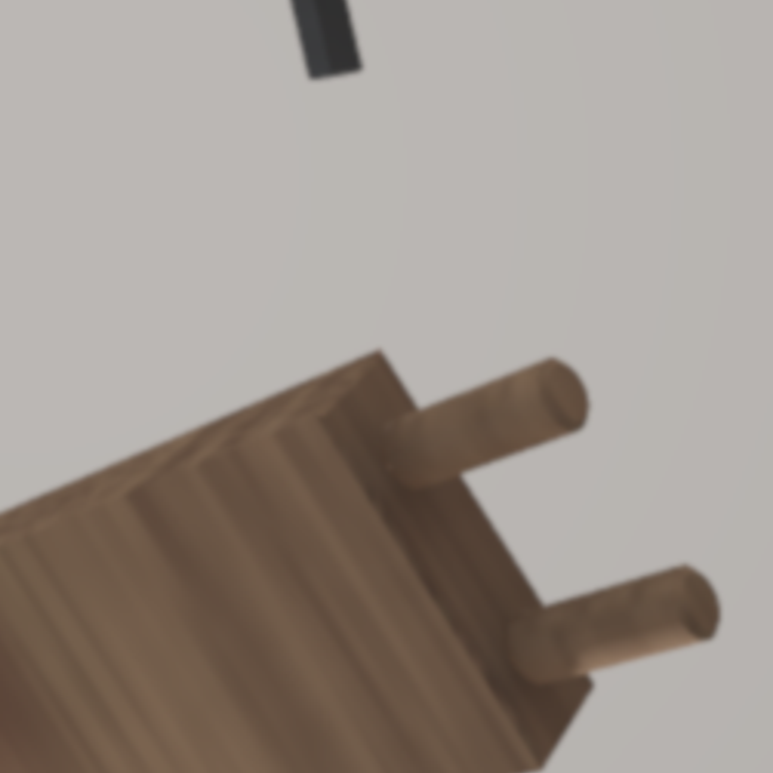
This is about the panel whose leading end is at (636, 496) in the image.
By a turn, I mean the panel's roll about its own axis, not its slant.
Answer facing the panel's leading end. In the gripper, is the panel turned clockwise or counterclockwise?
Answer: counterclockwise
